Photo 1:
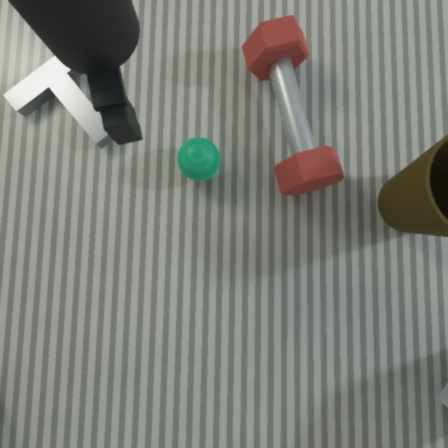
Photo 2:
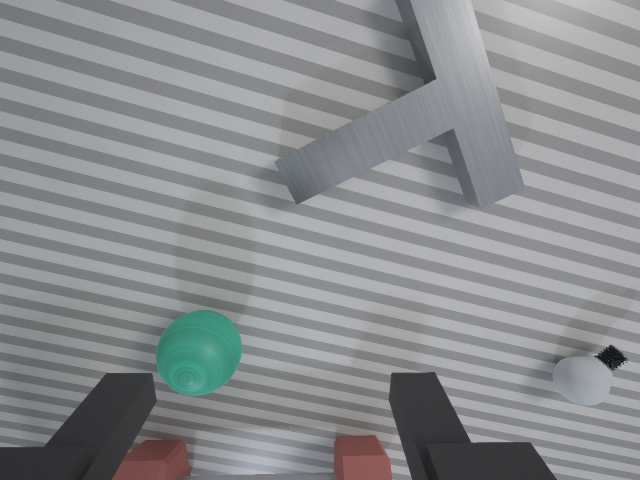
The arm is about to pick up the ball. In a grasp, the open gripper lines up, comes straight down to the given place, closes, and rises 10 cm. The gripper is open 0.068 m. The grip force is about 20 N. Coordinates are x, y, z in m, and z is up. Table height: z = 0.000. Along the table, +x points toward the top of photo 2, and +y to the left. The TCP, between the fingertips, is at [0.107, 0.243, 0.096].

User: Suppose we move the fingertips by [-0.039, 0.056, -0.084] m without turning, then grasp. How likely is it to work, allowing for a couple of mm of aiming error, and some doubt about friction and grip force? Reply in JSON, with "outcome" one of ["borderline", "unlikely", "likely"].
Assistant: {"outcome": "likely"}

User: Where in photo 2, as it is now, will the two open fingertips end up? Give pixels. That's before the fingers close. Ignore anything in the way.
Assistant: [130, 336] and [252, 336]
